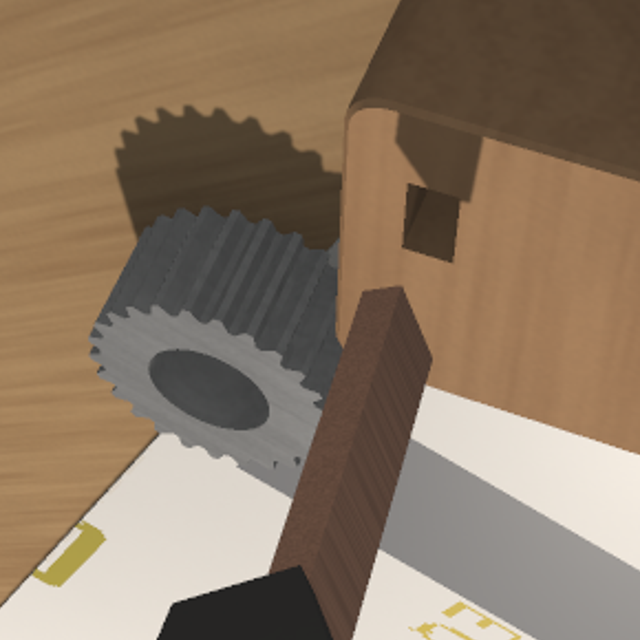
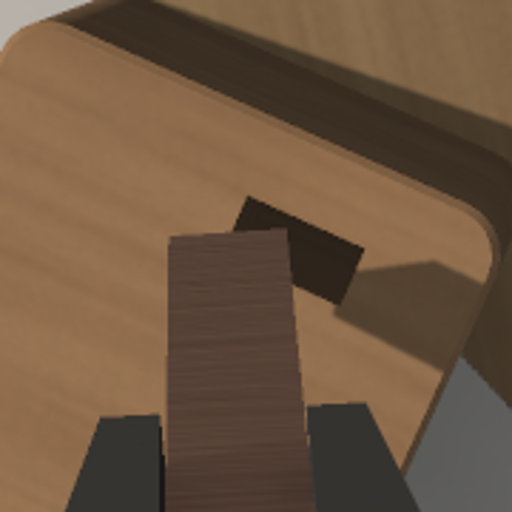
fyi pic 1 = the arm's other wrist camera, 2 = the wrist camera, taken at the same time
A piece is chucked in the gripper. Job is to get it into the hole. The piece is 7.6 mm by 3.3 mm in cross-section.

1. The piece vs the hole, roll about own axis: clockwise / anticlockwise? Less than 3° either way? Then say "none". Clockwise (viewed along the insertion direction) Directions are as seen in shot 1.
Anticlockwise

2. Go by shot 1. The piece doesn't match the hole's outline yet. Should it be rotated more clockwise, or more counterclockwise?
It should be rotated more clockwise.

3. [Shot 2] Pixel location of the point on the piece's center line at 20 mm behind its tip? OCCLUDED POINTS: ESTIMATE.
[234, 387]

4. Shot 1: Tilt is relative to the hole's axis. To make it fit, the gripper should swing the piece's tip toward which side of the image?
Right

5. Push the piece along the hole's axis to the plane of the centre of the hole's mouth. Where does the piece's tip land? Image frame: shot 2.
[249, 235]

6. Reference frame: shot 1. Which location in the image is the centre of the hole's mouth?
[430, 223]

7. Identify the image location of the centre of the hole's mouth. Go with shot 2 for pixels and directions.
[293, 250]

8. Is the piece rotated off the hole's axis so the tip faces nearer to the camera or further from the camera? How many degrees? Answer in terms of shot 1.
Further, 16°

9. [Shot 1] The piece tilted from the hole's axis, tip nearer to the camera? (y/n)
No

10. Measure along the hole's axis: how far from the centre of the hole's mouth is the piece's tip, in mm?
8.0 mm

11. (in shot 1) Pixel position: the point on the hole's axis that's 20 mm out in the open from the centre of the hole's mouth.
[341, 424]

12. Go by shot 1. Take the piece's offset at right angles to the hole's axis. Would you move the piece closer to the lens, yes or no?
Yes

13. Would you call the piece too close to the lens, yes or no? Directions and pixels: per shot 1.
No

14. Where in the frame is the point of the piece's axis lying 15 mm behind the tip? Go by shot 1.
[357, 455]

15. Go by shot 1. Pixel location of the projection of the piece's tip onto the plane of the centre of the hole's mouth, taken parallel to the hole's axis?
[431, 248]

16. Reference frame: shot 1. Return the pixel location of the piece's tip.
[398, 325]

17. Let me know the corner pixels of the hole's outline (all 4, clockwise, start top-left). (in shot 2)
[247, 195], [365, 248], [339, 306], [222, 252]

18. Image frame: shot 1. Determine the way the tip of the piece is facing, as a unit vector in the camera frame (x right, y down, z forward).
[0.30, -0.64, 0.70]

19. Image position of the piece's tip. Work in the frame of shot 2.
[229, 255]

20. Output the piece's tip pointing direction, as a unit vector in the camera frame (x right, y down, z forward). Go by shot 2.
[0.07, -0.31, 0.95]

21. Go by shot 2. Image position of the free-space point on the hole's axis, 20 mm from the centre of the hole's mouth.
[244, 307]
